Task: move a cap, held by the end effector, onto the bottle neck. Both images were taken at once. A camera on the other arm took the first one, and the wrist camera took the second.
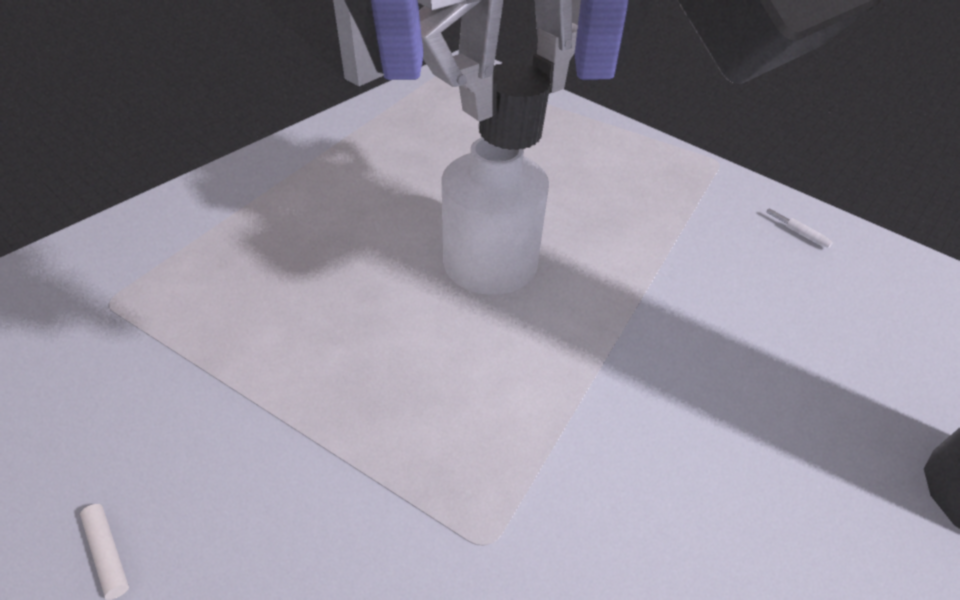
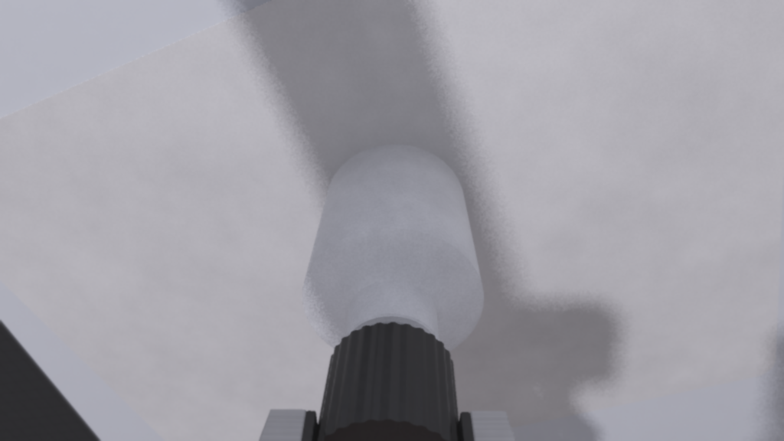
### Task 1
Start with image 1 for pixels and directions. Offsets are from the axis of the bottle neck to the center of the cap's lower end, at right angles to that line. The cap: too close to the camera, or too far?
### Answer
Too close
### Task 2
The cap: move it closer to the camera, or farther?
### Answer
Farther
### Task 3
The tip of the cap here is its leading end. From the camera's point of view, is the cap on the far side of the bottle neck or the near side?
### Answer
The near side
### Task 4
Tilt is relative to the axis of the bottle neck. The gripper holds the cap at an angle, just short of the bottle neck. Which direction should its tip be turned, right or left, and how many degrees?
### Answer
Right, 2 degrees
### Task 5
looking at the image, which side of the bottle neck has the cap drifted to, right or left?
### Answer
right
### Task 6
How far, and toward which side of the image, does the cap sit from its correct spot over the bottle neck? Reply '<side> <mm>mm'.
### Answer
right 7mm
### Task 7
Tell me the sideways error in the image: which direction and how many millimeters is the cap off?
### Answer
Right, 7 mm
